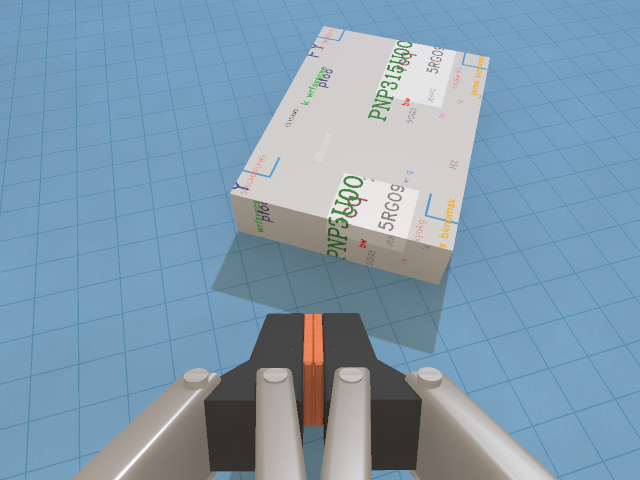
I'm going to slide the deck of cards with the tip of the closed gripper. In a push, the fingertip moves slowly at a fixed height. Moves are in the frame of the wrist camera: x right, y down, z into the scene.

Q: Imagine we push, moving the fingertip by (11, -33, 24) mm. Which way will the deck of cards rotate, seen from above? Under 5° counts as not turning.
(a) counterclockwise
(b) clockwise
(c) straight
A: c

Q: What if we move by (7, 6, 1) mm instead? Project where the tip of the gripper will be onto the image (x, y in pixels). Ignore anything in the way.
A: (342, 366)
